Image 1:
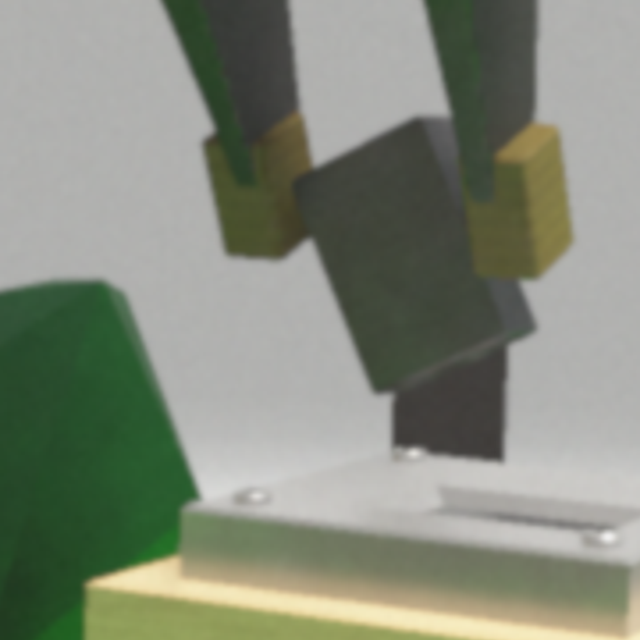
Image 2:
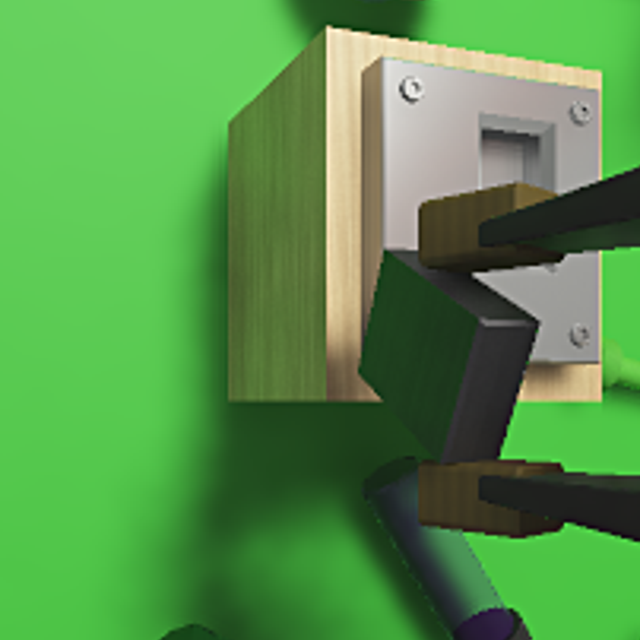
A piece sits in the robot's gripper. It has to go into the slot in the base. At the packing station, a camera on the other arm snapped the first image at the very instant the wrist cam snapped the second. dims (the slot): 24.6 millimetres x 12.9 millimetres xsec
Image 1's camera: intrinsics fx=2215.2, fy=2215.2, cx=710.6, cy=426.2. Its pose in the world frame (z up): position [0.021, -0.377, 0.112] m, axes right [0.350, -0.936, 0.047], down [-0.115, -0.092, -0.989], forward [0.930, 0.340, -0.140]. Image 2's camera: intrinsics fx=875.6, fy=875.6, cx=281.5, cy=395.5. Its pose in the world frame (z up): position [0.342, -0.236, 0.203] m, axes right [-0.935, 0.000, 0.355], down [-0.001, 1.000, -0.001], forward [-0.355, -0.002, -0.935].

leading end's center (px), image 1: x=457, y=364
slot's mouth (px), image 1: x=515, y=508
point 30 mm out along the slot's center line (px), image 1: x=524, y=240
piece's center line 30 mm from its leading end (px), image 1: x=371, y=149
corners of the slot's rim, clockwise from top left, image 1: x=390, y=505, x=443, y=489, x=638, y=511, x=592, y=529
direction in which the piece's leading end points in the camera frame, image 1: [0.37, 0.93, -0.04]
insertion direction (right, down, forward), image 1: [-0.05, 0.99, 0.14]
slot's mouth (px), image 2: x=517, y=195
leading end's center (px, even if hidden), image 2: x=394, y=312
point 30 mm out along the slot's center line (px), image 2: x=637, y=152
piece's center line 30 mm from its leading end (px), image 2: x=490, y=395
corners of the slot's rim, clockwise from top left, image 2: x=488, y=124, x=546, y=132, x=546, y=263, x=488, y=259
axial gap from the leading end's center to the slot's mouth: 11.4 mm
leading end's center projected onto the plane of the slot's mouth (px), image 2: x=363, y=318
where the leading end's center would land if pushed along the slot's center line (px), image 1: x=454, y=452

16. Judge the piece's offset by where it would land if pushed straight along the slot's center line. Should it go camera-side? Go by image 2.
No.

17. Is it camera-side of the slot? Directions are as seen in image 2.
Yes.

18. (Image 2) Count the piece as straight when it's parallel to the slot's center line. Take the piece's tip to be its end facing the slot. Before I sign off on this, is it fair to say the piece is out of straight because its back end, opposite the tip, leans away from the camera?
No

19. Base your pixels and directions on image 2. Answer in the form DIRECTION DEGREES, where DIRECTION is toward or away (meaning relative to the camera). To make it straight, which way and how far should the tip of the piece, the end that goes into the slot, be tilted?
toward 9.0

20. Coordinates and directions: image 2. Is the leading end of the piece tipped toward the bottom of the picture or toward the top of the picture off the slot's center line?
up

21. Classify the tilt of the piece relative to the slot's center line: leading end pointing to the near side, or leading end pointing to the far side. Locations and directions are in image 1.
near side

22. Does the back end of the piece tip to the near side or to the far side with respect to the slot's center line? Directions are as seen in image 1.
far side
